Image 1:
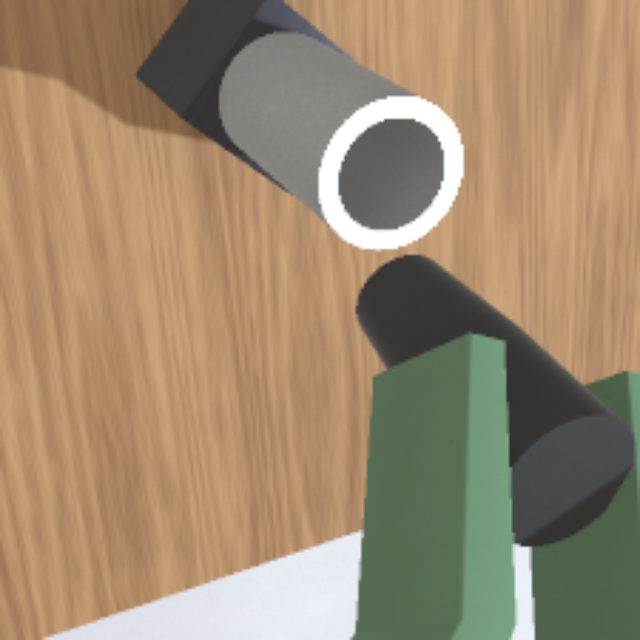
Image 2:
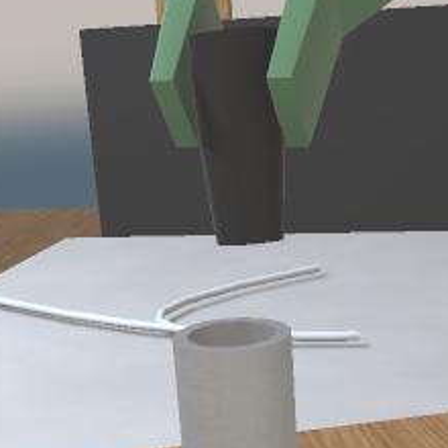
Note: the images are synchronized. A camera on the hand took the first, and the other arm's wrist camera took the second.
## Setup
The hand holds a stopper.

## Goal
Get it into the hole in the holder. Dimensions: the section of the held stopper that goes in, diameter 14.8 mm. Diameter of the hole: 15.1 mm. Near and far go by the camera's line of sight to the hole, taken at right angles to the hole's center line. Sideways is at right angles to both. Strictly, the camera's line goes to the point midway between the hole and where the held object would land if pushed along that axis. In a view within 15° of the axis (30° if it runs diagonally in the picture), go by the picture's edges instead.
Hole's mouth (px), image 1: (392, 175)
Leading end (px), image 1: (401, 298)
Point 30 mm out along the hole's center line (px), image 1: (521, 265)
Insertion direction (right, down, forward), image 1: [-0.42, -0.39, 0.82]
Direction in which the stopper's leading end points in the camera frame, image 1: [-0.42, -0.49, 0.76]
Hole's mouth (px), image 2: (231, 333)
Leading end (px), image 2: (250, 241)
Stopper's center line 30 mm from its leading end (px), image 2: (235, 62)
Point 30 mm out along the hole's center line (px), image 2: (219, 152)
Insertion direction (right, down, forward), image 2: [0.06, 0.94, 0.34]
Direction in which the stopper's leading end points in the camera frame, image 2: [0.09, 0.97, 0.22]
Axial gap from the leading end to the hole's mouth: 13.3 mm
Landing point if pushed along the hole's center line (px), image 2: (255, 315)
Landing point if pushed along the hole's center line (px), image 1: (354, 256)
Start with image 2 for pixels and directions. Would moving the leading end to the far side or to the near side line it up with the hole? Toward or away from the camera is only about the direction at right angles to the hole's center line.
Near side
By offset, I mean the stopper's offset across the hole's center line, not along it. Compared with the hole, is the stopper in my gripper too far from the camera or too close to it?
It's too far from the camera.
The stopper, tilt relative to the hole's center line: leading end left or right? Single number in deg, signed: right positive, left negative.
1
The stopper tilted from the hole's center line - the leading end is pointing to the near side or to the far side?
Near side
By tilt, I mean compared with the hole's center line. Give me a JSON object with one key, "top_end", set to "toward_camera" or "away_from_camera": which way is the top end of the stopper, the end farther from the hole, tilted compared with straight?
{"top_end": "away_from_camera"}
